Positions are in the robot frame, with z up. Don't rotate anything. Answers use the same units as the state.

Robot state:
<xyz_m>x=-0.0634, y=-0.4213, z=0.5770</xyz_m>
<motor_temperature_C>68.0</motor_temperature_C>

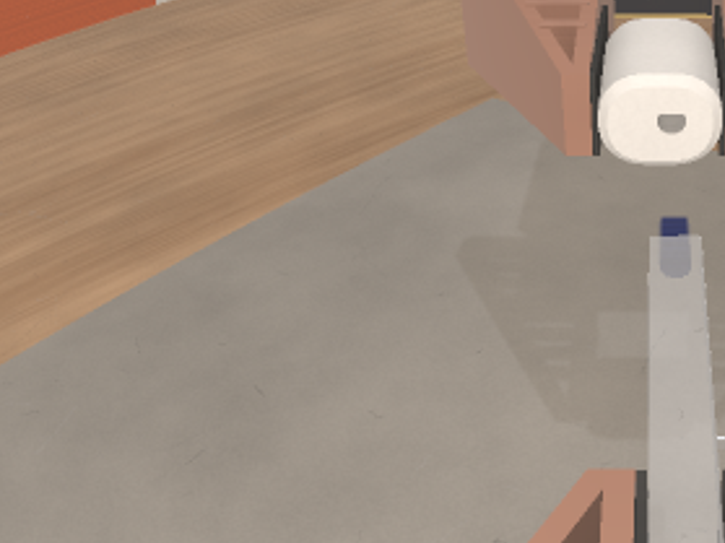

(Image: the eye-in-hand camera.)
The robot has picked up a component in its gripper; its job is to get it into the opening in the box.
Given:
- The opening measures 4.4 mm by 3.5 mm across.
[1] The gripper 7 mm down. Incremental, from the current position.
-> x=0.0000, y=0.0000, z=-0.0070
